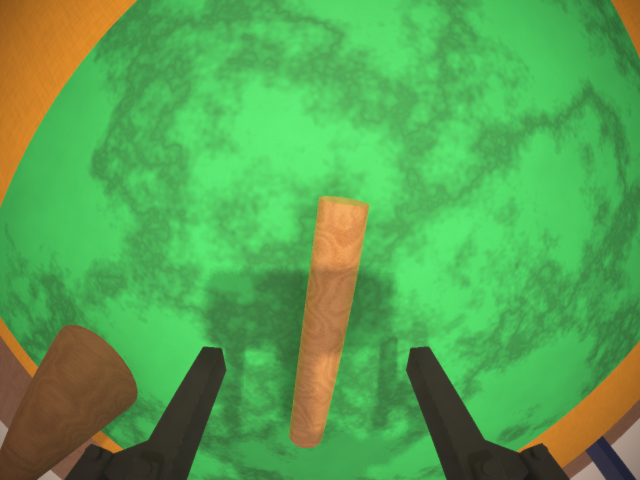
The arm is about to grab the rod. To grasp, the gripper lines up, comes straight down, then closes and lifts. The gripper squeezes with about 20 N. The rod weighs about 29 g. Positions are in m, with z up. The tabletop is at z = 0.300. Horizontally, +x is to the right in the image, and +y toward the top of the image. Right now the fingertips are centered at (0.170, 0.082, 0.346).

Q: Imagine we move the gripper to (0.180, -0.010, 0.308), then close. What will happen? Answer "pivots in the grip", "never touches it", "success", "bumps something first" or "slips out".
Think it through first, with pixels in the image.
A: Open fingertips: (279, 433) and (385, 431)
Their height above the table: 0.008 m
Way in: clear.
The fingers overlap it by 0.012 m from their tips.
Width at the pads: 0.020 m
Once gripped, the pads press on it head-on.
Weight: about 29 g
Center of mass: (321, 347), 0.071 m horizontally from the middle of where it's gripped
The pads can hold that.
Answer: success

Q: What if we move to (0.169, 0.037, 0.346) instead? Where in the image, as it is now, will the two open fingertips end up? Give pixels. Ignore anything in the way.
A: (239, 434) and (388, 434)

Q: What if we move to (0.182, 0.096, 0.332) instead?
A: (259, 311) and (431, 308)

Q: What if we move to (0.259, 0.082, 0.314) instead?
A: (434, 314) and (540, 303)

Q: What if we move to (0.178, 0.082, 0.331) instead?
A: (251, 338) and (416, 336)
